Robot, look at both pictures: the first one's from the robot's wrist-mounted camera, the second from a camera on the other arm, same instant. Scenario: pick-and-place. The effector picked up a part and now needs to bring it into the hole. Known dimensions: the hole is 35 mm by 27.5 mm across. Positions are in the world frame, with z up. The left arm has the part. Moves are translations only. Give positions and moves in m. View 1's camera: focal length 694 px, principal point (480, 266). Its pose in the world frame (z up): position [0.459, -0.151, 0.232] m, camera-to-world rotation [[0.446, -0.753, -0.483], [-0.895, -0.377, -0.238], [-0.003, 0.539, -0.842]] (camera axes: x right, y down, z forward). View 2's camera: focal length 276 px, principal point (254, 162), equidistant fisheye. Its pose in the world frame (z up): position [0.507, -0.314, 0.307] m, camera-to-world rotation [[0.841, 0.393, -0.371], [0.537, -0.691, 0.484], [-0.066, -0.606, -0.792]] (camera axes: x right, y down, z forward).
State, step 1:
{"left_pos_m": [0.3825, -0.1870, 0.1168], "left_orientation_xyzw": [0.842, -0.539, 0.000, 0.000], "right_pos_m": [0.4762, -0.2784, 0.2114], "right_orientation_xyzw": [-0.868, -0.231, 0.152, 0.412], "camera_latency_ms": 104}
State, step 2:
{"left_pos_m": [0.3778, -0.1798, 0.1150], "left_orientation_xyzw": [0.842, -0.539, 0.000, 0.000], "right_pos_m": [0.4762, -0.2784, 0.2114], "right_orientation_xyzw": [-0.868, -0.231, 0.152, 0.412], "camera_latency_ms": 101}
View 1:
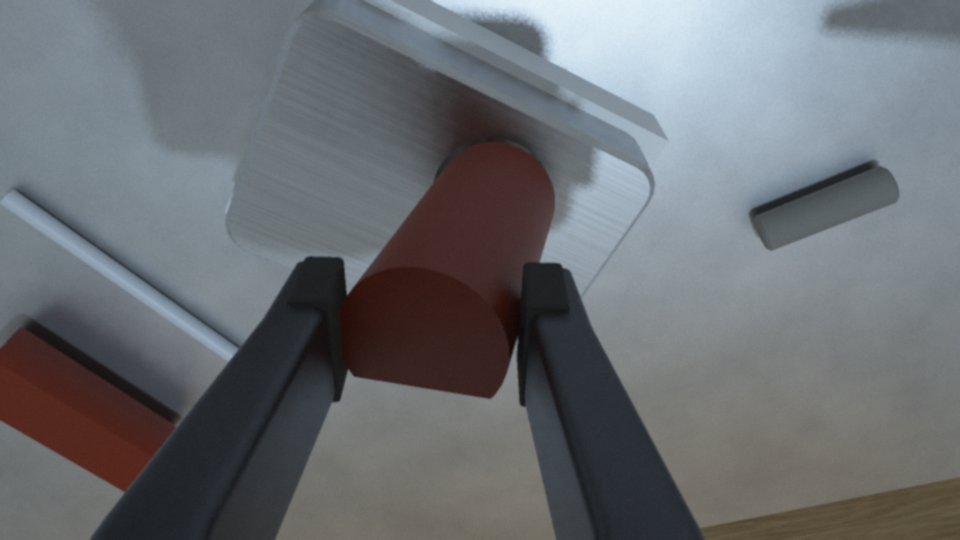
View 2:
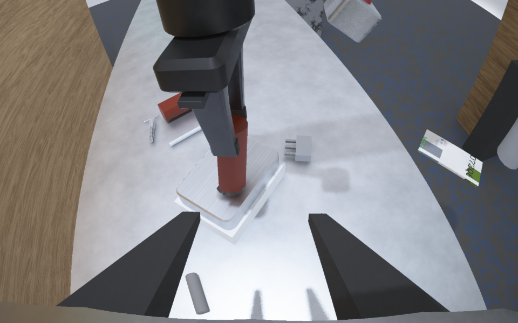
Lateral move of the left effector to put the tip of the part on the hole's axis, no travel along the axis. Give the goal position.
[0.3769, -0.1789, 0.1150]
